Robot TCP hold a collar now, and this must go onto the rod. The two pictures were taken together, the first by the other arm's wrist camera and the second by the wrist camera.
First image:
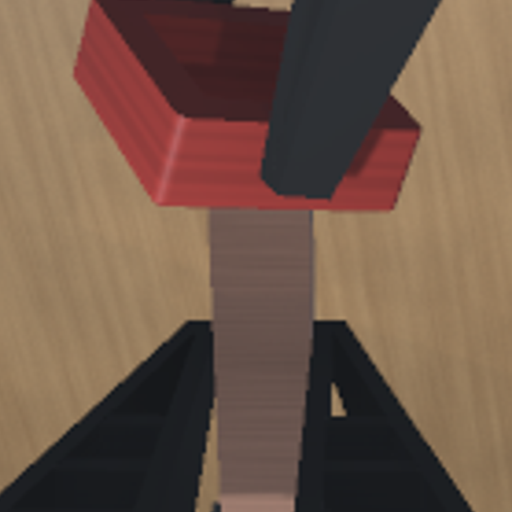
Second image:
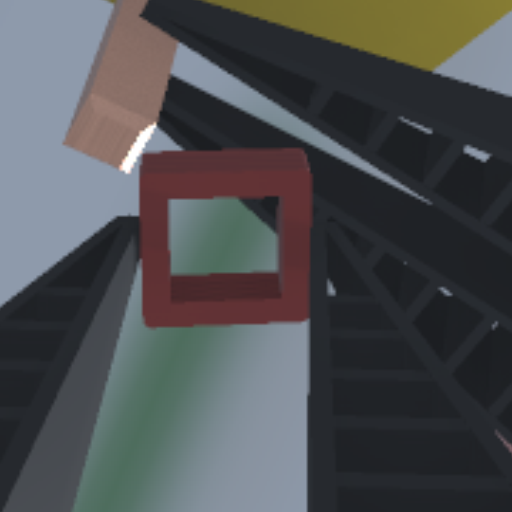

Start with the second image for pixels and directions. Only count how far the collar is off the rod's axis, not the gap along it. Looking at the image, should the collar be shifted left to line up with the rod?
Yes
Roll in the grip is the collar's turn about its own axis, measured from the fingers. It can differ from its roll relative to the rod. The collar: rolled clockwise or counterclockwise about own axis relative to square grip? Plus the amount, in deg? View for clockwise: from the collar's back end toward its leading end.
1° counterclockwise
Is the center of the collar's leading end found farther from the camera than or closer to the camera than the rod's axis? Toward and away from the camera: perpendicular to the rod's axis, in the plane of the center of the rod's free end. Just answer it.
Farther
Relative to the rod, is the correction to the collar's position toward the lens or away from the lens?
Toward the lens
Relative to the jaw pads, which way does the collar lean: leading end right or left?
Left
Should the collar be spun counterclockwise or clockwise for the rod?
Clockwise
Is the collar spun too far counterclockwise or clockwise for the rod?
Counterclockwise
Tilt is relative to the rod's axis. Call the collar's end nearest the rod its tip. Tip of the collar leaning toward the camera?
No
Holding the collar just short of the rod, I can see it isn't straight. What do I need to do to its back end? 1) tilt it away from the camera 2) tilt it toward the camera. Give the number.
1
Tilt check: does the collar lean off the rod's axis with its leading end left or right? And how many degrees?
5° left
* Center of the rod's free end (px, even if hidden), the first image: [259, 108]
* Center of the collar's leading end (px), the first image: [230, 142]
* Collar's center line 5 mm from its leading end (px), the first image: [246, 88]
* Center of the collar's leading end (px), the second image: [223, 224]
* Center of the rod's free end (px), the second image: [107, 140]
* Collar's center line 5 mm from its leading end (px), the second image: [225, 241]
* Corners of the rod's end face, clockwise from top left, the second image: [93, 111], [140, 132], [120, 168], [74, 147]
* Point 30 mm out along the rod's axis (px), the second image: [57, 297]
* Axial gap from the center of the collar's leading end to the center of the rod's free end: 5 mm
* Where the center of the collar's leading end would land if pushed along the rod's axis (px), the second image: [227, 202]
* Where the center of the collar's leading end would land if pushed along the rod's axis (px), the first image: [231, 194]
